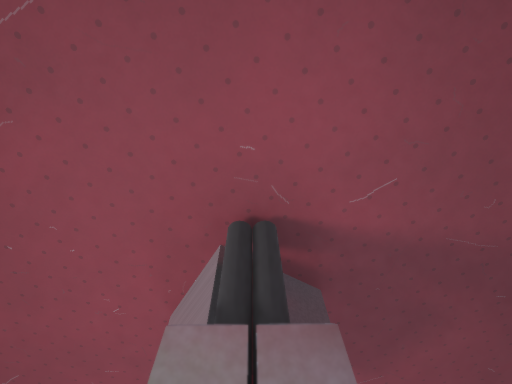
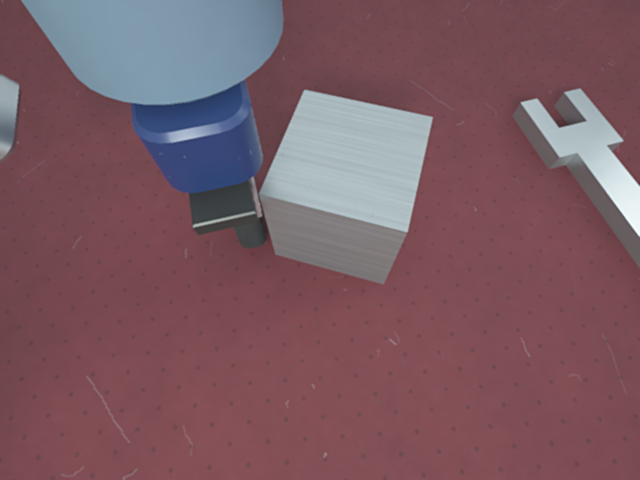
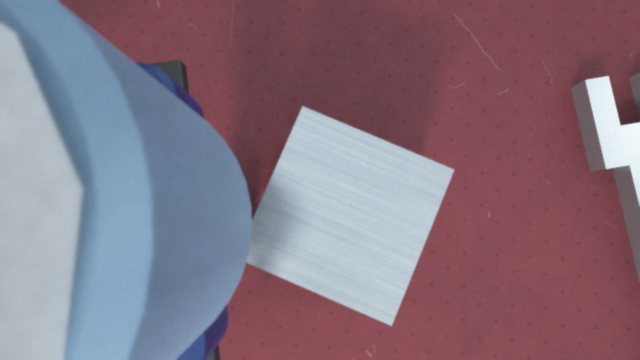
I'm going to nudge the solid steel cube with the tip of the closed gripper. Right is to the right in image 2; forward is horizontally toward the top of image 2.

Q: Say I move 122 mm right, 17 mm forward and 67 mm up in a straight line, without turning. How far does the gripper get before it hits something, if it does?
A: About 1 mm
